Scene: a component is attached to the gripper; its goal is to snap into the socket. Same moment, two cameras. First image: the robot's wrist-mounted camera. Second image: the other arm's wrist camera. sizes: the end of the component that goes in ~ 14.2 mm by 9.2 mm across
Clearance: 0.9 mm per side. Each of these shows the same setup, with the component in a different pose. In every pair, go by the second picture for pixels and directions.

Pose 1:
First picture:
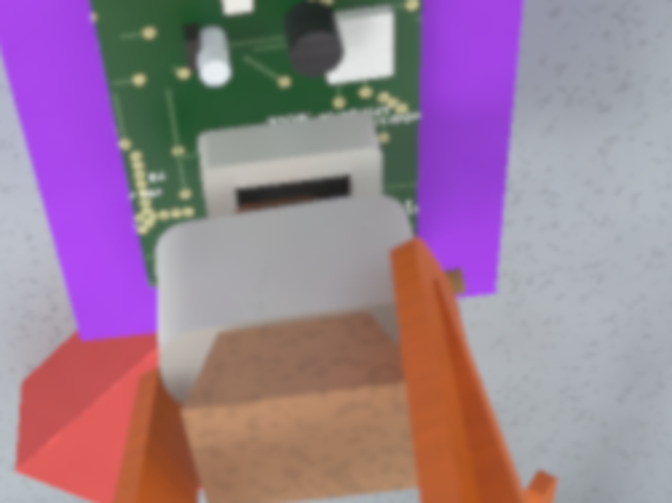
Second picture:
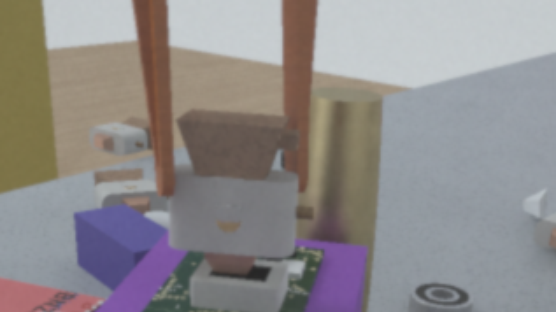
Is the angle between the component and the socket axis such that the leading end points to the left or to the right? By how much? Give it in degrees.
0 degrees

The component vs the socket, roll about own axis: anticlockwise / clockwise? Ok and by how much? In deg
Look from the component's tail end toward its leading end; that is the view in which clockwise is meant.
3 degrees anticlockwise

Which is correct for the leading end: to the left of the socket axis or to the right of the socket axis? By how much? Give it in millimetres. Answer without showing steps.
3 mm left

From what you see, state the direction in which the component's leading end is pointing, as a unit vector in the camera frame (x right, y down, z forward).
[-0.06, 0.91, 0.41]

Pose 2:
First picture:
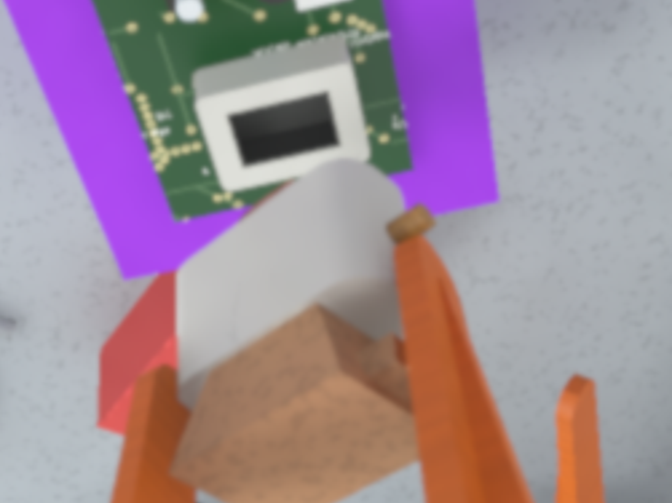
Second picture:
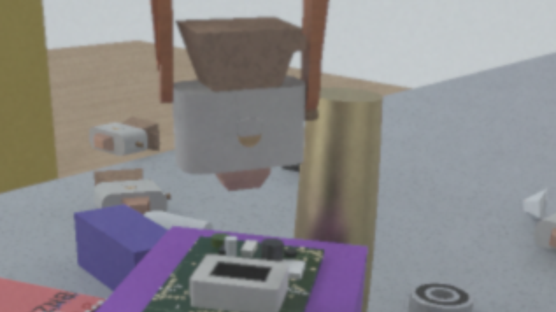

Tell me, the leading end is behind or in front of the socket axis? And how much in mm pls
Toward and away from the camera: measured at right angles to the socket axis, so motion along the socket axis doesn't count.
5 mm behind

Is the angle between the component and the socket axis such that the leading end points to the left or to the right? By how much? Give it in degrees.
2 degrees right

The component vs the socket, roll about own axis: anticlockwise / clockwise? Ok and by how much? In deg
32 degrees anticlockwise

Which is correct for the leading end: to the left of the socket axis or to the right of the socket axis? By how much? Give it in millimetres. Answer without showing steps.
1 mm left

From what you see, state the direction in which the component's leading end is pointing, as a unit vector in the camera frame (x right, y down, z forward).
[-0.03, 0.86, 0.51]

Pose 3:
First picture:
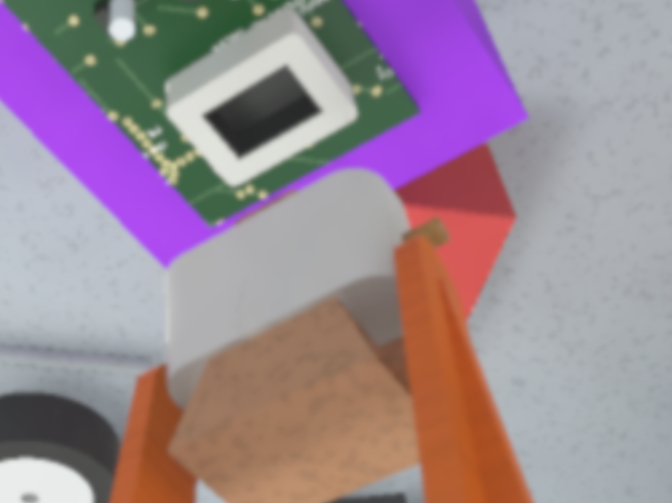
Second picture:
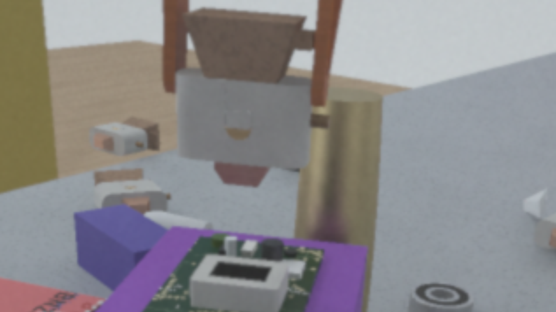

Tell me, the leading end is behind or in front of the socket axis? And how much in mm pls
0 mm

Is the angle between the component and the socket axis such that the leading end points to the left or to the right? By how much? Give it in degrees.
0 degrees

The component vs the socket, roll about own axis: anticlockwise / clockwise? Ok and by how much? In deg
0 degrees

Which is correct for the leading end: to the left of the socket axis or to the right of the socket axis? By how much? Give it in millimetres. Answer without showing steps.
0 mm

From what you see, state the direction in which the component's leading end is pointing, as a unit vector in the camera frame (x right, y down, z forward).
[-0.06, 0.88, 0.47]

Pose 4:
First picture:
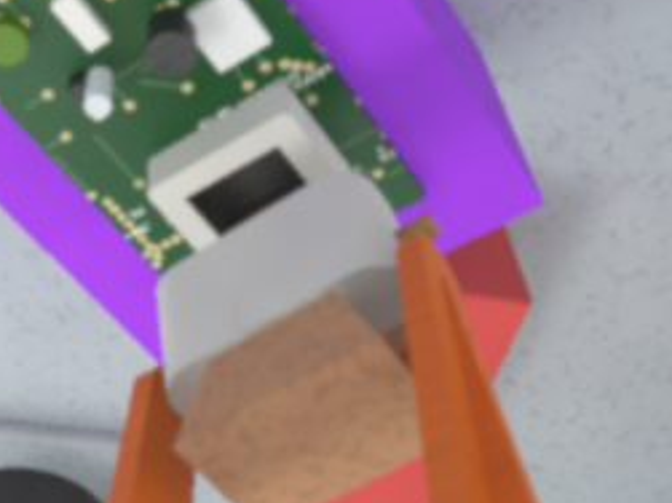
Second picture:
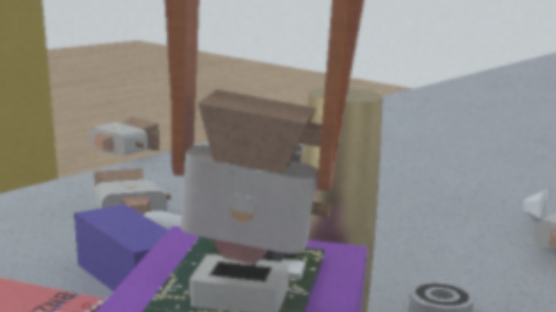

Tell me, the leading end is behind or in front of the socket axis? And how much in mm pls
3 mm in front

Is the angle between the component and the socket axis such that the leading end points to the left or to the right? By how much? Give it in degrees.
5 degrees left

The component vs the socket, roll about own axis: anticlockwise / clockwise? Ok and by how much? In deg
0 degrees

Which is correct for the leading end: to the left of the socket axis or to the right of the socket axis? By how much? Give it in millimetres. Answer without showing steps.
0 mm

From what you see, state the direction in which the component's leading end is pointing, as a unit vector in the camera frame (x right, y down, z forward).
[-0.15, 0.87, 0.47]

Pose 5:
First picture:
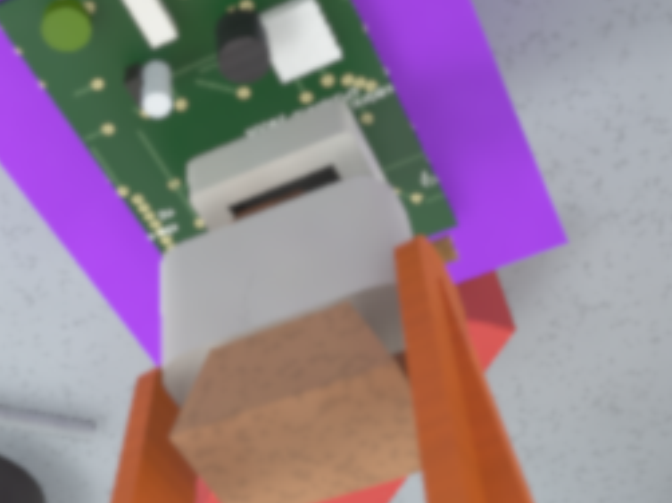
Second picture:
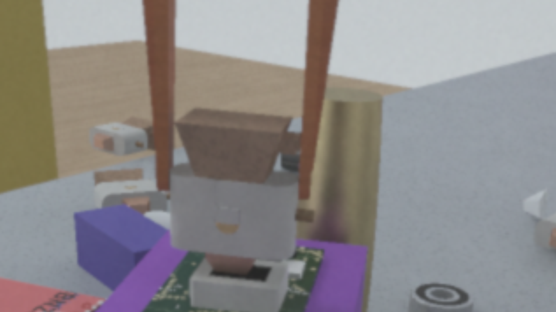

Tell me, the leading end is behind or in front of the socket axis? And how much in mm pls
1 mm behind

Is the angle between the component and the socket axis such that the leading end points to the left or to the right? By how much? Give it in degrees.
0 degrees

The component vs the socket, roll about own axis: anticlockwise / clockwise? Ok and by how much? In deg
1 degree clockwise

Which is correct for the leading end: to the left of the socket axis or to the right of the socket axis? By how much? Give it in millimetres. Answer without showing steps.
2 mm left

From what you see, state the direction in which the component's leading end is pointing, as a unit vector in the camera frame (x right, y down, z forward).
[-0.06, 0.88, 0.47]
